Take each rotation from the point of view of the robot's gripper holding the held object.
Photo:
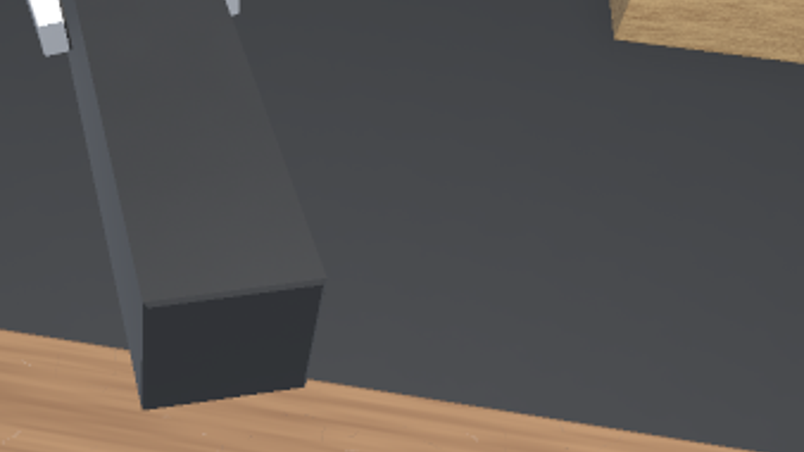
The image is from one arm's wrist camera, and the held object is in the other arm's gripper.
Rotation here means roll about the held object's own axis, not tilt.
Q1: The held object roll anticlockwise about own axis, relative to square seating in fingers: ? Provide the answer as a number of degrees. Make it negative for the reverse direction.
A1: 8
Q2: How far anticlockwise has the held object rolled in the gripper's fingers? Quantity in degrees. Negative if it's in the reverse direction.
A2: 8
